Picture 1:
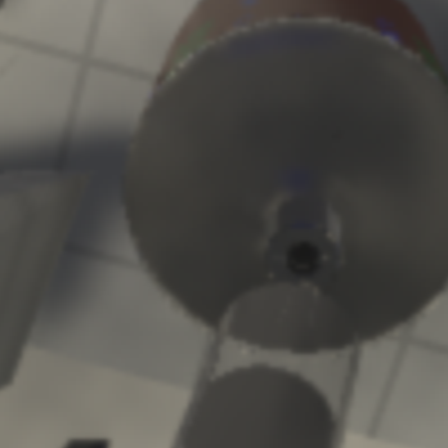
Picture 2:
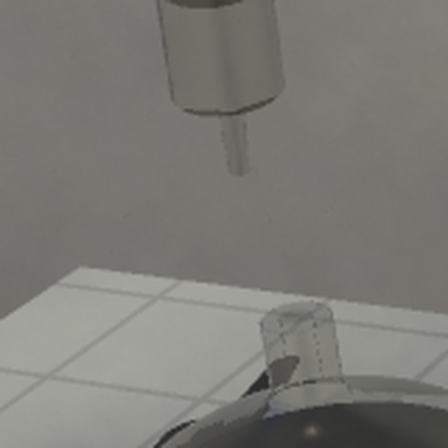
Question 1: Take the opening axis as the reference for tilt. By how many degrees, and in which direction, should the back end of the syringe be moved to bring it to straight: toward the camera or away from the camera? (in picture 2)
9°, away from the camera
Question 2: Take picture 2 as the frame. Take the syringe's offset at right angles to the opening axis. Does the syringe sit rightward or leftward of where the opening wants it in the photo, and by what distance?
Leftward, 4.9 mm
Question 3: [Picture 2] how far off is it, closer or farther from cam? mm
farther, 1.9 mm
